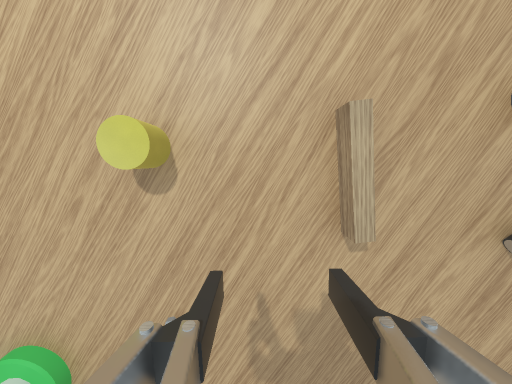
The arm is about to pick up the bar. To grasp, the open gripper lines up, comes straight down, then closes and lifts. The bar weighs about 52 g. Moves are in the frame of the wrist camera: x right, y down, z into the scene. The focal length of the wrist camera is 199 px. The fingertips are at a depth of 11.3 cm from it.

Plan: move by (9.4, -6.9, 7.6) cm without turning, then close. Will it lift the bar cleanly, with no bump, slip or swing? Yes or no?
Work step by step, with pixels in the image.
Open fingertips: (334, 175) and (397, 174)
Their height above the table: 2.6 cm
Way in: clear.
The fingers overlap it by 0.5 cm from their tips.
Width at the pads: 2.0 cm
Once gripped, the pads press on it head-on.
Weight: about 52 g
Center of mass: (354, 173), 0.1 cm horizontally from the middle of where it's gripped
The pads can hold that.
Answer: Yes

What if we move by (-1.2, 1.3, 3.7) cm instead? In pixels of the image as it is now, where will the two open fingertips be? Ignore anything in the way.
(216, 279) and (295, 277)

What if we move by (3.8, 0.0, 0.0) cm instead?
(290, 284) and (396, 282)
